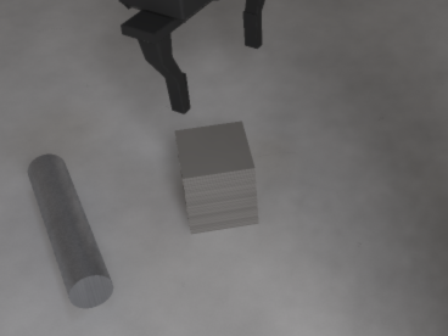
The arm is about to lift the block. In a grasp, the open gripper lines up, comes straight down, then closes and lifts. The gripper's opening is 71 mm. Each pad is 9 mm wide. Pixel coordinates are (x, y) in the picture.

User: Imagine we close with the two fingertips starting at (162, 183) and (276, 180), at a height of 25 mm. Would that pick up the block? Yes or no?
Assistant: Yes
